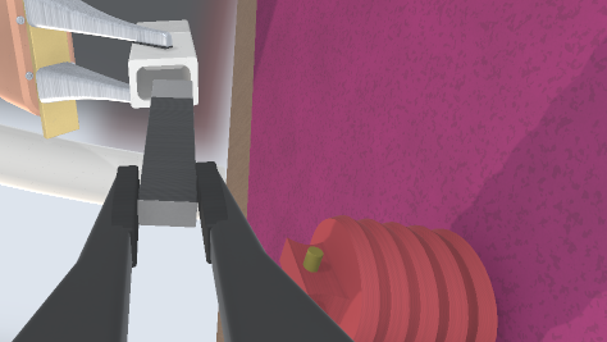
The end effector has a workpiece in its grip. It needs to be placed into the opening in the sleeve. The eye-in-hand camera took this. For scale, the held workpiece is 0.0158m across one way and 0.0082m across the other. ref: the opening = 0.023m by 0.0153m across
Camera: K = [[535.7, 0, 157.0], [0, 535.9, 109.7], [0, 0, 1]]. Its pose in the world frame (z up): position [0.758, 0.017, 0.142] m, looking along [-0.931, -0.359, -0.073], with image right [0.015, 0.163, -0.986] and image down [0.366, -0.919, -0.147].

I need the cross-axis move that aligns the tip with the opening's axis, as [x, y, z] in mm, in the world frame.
[-0.1, -0.8, 3.5]
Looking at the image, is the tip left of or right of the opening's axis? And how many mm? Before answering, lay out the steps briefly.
Tip at (172, 89), opening at (163, 82)
Gap along the axis ≈ 9.1 mm
Pushed straight in, it lands at (172, 82)
Its miss has a component of 8.4 px right
Scale that way ≈ 2.36 px/mm
Offset = 8.4 / 2.36 = 3.6 mm
Answer: Right, 3.6 mm
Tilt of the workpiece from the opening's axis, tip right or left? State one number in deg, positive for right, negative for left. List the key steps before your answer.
Tip at (172, 89)
50 mm back along its center line: (169, 150)
If it were straight, that would be at (175, 138)
The difference has a component of 6.5 px left
At about 3.1 px/mm, that's 6.5 / 3.1 = 2.1 mm
Its rear end leans asin(2.1 / 50) = 2° that way, so its tip points right
Answer: 2
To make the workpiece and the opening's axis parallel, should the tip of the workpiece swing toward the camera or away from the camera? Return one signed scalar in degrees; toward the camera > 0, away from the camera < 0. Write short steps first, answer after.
Tip at (172, 89)
50 mm back along its center line: (169, 150)
If it were straight, that would be at (175, 138)
The difference has a component of 12.4 px away from the camera
At about 2.83 px/mm, that's 12.4 / 2.83 = 4.4 mm
Its rear end leans asin(4.4 / 50) = 5° that way, so its tip points toward the camera
Answer: -5
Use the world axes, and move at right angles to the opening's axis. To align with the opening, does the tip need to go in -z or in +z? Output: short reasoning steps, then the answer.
Move right ≈ -3.6 mm, along [0.02, 0.21, -0.98]
Move away from the camera ≈ 0.0 mm, along [0.02, -0.98, -0.21]
z: -3.6 × -0.98 + 0.0 × -0.21 = 3.5 mm
Answer: +z
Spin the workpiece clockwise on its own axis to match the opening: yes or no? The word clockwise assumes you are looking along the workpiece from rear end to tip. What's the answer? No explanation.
No
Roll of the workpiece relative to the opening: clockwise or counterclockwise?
Clockwise
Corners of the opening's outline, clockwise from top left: (135, 66), (190, 64), (191, 98), (137, 101)
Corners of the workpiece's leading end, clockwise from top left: (153, 79), (192, 80), (191, 99), (153, 97)
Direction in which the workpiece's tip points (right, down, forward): [0.04, -0.43, 0.90]
